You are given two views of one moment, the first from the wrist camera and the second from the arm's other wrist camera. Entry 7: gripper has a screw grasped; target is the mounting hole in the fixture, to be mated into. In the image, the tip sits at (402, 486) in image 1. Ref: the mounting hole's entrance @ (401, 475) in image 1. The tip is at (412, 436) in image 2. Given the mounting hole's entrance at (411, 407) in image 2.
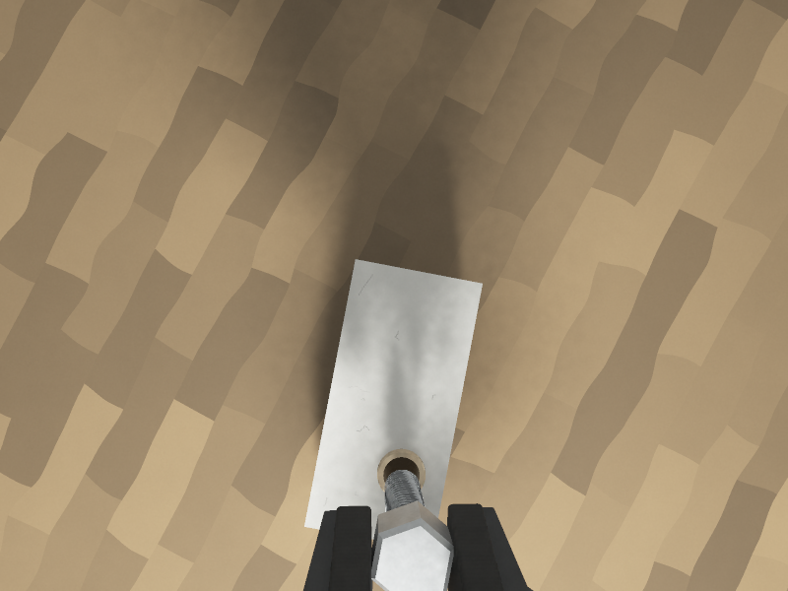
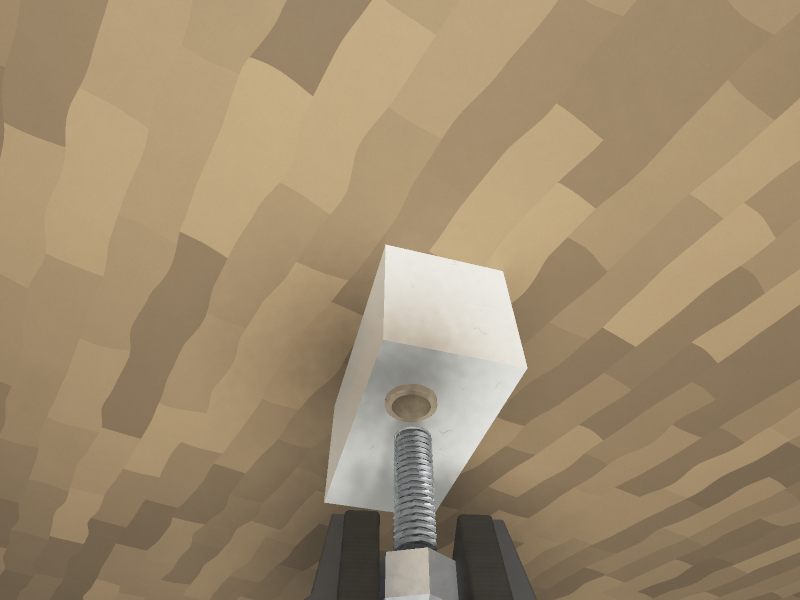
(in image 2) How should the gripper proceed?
It's lined up and straight, so push it straight in.
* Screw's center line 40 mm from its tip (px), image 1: (411, 557)
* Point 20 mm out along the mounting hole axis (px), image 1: (404, 501)
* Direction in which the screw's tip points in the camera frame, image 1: [-0.02, 0.01, 1.00]
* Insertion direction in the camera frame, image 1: [-0.01, 0.00, 1.00]
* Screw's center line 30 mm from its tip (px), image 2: (415, 550)
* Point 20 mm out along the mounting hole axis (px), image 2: (413, 471)
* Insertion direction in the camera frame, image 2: [0.01, -0.65, 0.76]
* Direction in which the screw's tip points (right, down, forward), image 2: [0.01, -0.65, 0.76]
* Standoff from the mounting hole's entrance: 9.5 mm
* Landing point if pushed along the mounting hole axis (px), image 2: (412, 407)
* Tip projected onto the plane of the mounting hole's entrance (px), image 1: (400, 475)
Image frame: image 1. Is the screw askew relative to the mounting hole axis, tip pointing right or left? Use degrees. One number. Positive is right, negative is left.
0
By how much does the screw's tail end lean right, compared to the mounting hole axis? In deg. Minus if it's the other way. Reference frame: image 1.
0
